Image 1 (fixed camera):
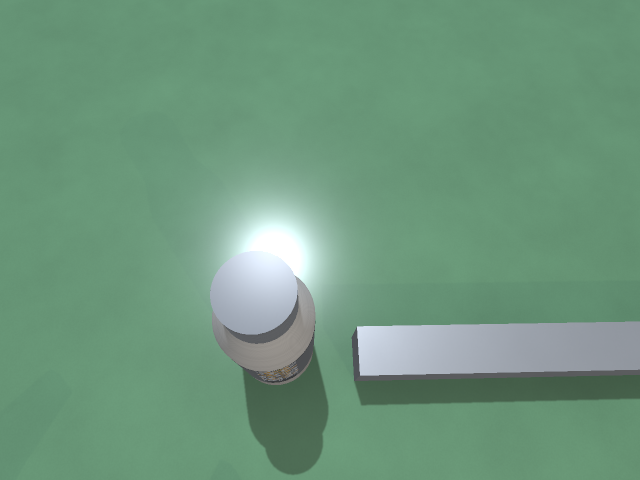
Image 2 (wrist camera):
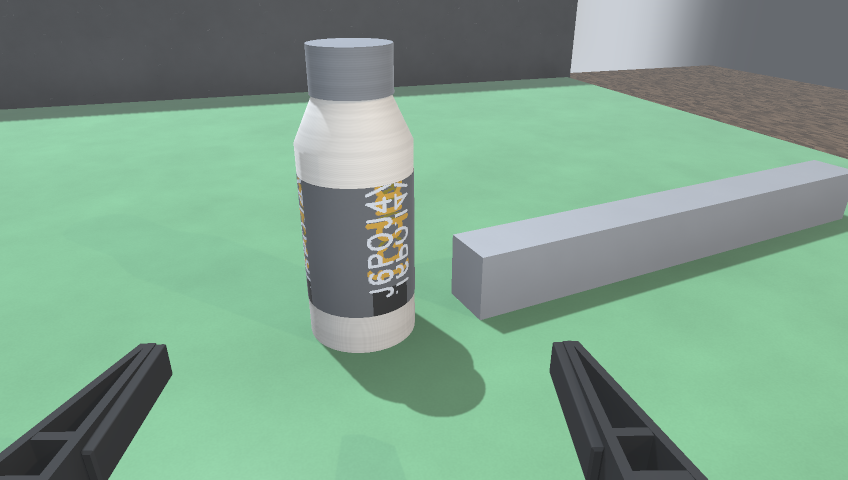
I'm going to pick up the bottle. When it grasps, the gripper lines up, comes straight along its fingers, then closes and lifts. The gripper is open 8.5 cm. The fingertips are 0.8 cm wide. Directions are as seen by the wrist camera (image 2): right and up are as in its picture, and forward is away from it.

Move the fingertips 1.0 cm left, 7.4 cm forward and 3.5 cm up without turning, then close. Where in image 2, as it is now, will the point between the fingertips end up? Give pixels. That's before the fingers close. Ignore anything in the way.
[356, 215]

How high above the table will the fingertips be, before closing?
4.7 cm

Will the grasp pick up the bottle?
Yes.

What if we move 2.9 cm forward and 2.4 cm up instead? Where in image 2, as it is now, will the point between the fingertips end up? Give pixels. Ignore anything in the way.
[372, 249]
